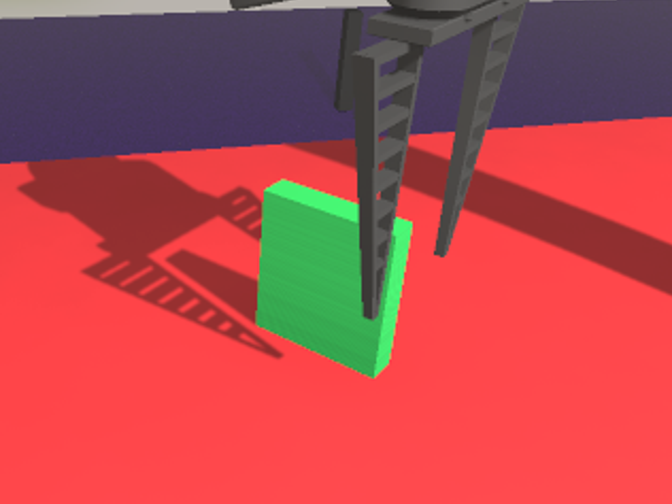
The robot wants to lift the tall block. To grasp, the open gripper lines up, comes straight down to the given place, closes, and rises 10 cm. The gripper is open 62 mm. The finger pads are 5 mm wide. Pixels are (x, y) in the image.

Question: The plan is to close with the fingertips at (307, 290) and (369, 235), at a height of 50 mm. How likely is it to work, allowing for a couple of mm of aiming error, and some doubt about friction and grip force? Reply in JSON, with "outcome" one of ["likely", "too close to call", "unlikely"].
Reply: {"outcome": "likely"}
